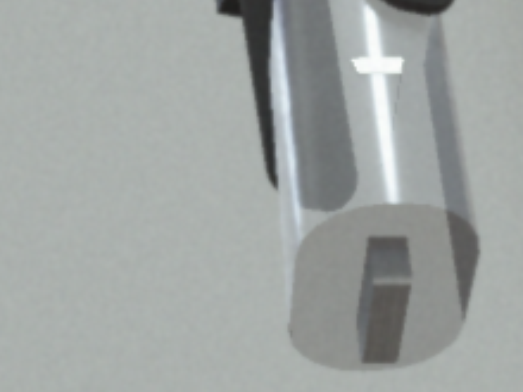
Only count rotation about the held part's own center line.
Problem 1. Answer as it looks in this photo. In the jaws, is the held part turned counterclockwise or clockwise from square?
counterclockwise

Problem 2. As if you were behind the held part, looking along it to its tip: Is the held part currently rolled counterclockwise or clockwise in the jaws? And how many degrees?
clockwise, 17 deg
